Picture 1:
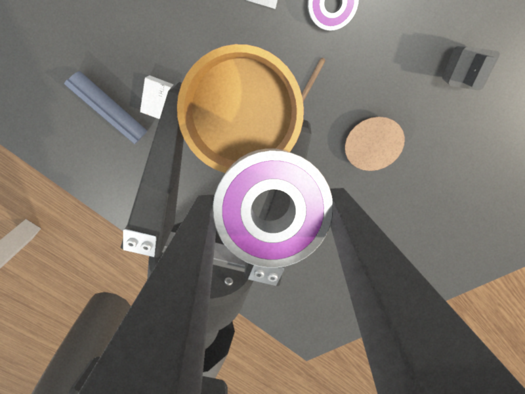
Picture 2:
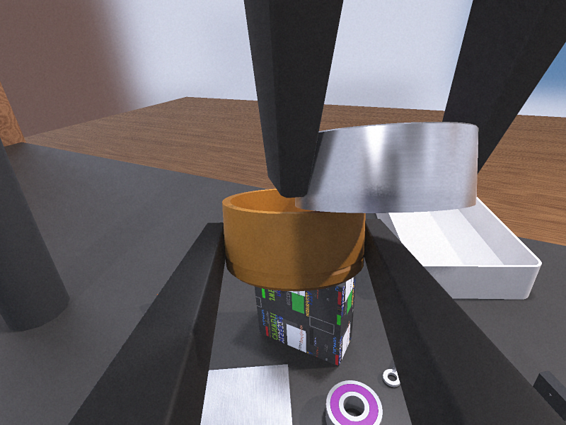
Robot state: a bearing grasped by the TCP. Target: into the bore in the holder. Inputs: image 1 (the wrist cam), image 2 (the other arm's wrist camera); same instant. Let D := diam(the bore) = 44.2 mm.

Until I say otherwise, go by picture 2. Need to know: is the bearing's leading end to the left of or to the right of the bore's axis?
right
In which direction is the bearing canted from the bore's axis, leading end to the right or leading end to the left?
right
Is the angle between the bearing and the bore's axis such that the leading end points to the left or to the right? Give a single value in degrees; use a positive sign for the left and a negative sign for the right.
-2
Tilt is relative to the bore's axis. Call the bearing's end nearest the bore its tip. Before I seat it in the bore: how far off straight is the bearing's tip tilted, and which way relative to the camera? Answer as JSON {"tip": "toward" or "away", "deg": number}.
{"tip": "toward", "deg": 6}
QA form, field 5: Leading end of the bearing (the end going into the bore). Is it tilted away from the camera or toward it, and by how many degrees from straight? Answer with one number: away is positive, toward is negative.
-6°
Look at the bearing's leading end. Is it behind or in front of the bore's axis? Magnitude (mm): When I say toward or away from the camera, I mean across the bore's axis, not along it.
in front, 27 mm
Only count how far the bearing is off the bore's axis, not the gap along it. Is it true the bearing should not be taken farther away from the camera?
No
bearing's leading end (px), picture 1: (270, 201)
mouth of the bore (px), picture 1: (240, 113)
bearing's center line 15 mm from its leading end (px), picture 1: (273, 210)
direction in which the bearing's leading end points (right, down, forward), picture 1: [-0.04, -0.19, 0.98]
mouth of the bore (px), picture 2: (293, 198)
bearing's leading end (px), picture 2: (379, 203)
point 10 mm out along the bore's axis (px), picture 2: (293, 169)
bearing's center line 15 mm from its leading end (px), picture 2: (378, 144)
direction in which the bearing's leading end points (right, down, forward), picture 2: [0.04, 0.99, 0.11]
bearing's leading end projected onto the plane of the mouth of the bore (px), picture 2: (378, 216)
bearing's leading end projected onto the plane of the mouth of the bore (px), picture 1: (269, 198)
